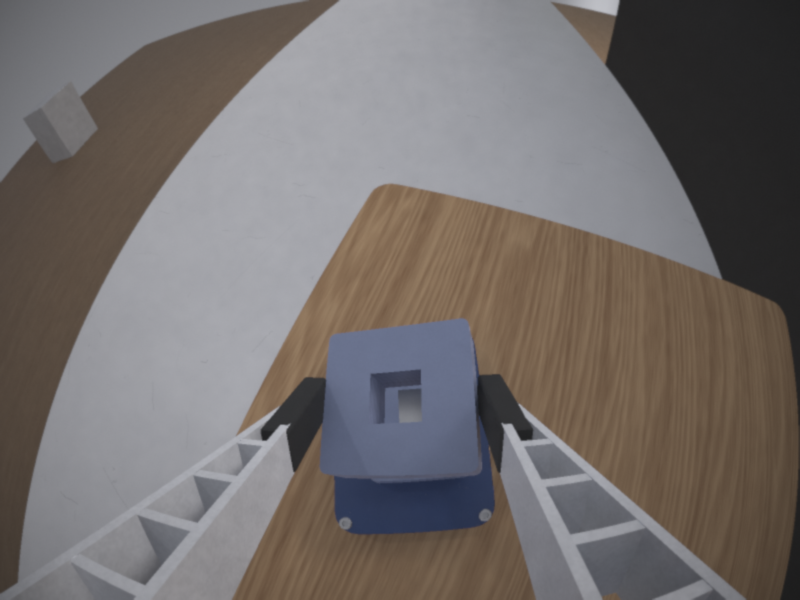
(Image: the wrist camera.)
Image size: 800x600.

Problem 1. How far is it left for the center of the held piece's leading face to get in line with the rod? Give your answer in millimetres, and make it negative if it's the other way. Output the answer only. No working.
-2.6
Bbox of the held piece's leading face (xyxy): [340, 337, 482, 477]
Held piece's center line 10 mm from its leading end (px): [399, 401]
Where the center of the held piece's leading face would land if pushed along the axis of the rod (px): [408, 414]
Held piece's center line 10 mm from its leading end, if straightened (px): [406, 400]

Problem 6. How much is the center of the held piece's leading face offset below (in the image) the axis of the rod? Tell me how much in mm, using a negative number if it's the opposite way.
3.3

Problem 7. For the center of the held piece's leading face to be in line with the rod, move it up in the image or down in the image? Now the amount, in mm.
Up, 3.3 mm
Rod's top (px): [416, 405]
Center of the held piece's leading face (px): [407, 408]

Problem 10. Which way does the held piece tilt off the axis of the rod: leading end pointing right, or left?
Right

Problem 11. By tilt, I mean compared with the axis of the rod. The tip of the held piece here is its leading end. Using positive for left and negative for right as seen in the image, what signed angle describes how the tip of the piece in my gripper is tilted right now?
-12°

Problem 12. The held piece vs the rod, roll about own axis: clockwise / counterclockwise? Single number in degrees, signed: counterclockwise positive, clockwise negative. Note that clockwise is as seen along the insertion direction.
-3
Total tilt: 12 deg
